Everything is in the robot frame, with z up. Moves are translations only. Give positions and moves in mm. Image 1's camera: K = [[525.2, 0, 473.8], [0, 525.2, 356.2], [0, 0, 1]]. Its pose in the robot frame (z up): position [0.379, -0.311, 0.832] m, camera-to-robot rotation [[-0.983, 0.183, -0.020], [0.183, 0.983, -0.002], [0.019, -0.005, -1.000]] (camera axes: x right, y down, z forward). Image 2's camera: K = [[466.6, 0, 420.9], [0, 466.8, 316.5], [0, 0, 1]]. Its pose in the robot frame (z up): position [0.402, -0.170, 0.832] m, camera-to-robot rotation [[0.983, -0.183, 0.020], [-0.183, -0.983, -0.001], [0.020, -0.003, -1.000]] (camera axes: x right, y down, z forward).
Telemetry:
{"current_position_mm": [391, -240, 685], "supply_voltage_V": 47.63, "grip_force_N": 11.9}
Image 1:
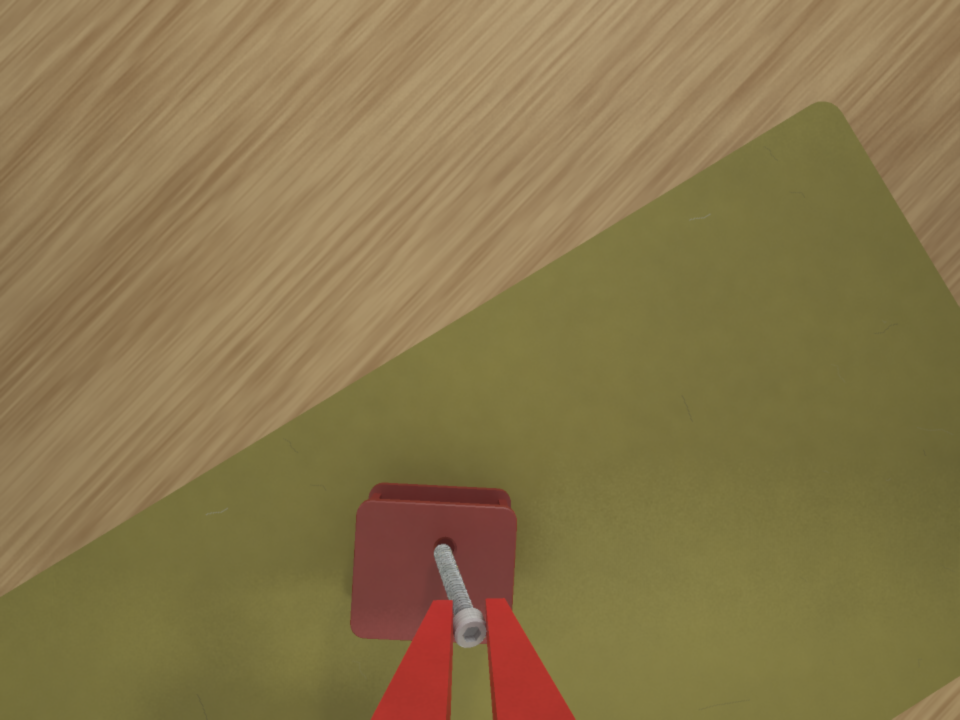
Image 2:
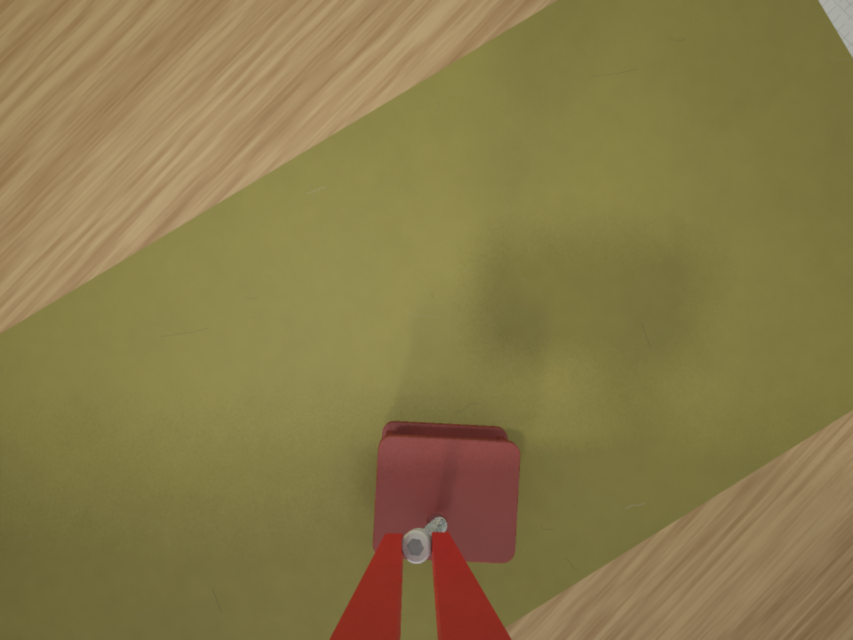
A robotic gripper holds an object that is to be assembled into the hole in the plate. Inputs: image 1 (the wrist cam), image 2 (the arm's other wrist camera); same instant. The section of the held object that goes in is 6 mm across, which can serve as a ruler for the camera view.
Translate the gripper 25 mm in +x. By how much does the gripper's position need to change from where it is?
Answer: [25, 0, 0]
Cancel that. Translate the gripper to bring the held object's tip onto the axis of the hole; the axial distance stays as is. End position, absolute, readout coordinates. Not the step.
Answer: [390, -240, 685]
